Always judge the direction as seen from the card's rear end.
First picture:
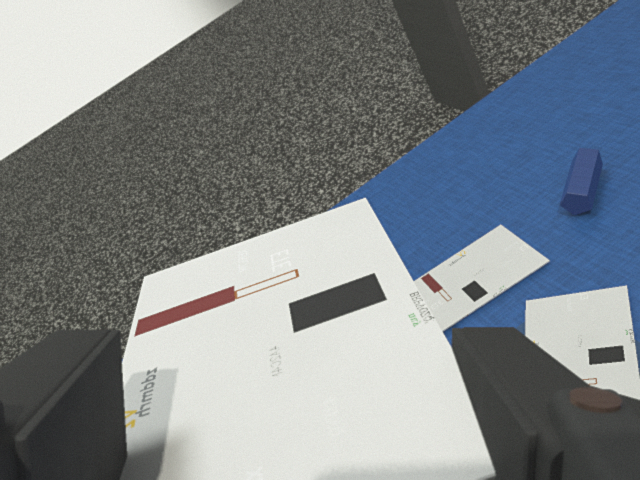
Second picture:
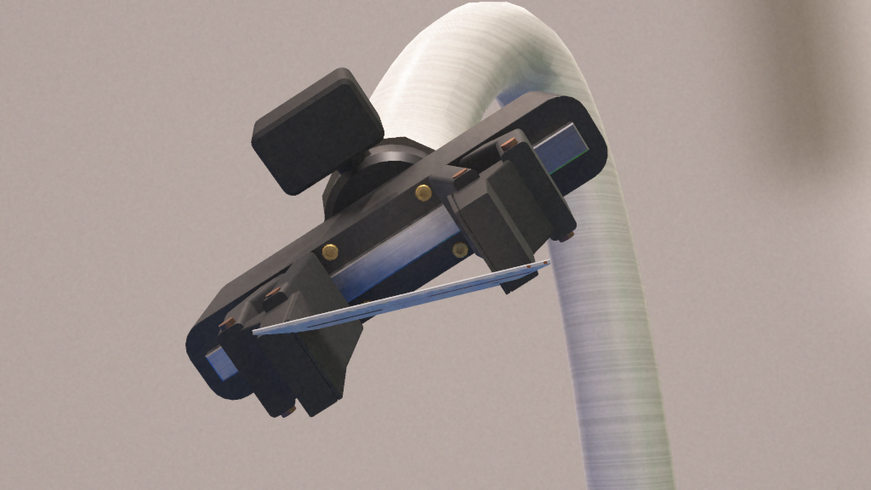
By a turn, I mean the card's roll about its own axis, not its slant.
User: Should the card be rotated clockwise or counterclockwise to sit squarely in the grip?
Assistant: clockwise
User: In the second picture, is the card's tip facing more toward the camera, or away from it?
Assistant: toward
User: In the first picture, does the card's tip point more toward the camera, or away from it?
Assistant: away
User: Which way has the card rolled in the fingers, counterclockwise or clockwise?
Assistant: counterclockwise
